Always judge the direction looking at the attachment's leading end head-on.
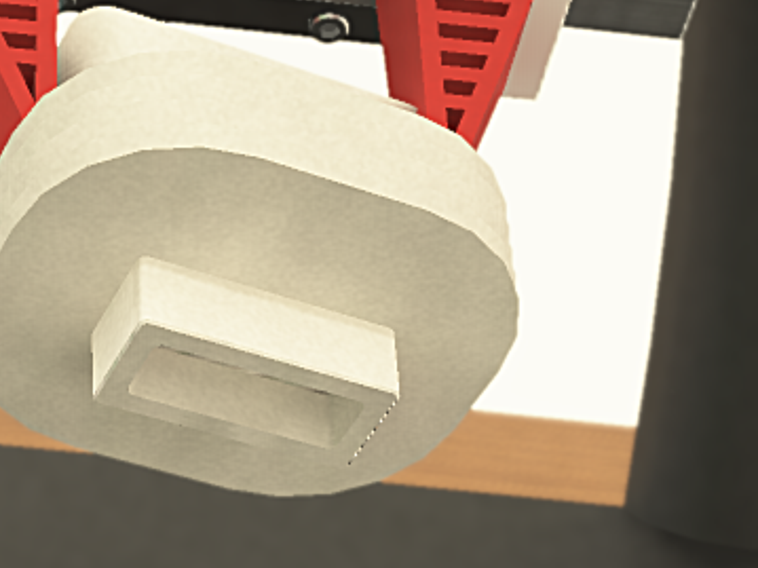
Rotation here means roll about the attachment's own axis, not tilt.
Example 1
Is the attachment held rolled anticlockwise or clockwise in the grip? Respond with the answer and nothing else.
Clockwise
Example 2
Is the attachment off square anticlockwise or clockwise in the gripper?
Clockwise
